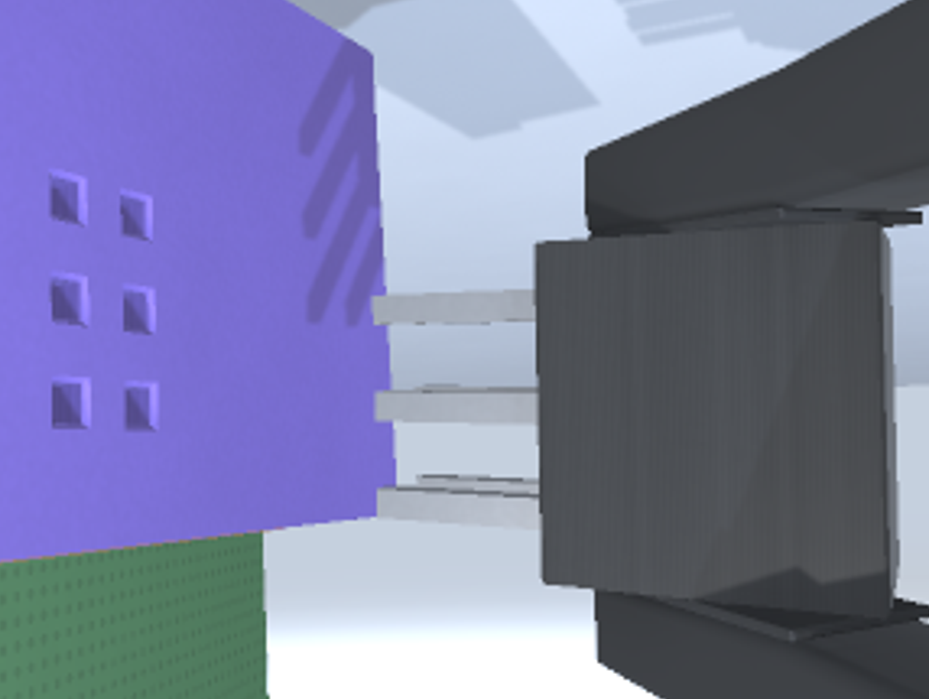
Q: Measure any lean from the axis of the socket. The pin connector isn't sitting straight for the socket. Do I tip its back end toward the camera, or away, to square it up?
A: Toward

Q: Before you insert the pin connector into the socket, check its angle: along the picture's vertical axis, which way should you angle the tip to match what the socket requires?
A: Down

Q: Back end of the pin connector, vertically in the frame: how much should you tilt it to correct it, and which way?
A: 5.1°, up

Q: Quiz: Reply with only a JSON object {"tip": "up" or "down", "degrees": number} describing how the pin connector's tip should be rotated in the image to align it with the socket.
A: {"tip": "down", "degrees": 5.1}

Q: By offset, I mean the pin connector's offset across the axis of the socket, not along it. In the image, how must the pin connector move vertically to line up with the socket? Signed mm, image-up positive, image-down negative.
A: +11 mm

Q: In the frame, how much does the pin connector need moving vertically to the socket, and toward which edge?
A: 11 mm, toward the top edge

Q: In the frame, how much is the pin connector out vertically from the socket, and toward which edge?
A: 11 mm, toward the bottom edge

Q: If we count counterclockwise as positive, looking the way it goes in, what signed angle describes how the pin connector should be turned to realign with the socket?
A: -5.4°

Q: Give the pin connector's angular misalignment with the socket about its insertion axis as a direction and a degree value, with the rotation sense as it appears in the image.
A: anticlockwise 5.4 deg

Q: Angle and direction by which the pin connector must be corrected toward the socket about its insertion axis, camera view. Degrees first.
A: 5.4° clockwise

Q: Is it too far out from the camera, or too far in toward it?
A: Too far out from the camera, 19 mm.

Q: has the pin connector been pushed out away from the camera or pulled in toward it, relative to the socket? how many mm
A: pushed out away from the camera, 19 mm
